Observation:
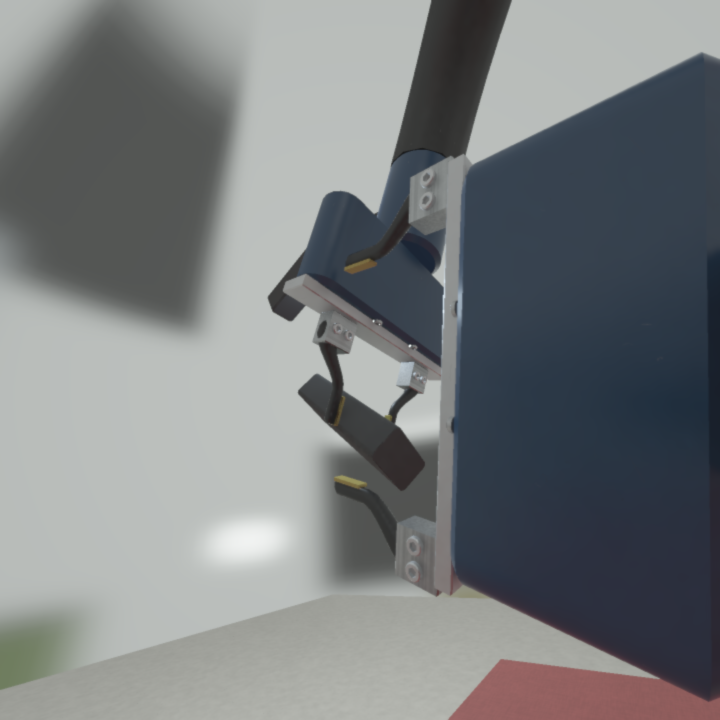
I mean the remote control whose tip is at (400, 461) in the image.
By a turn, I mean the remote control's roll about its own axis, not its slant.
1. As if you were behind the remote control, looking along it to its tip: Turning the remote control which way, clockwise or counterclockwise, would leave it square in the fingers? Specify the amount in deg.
23° clockwise
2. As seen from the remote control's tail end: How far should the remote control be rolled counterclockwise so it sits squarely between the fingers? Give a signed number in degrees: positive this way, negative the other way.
-23
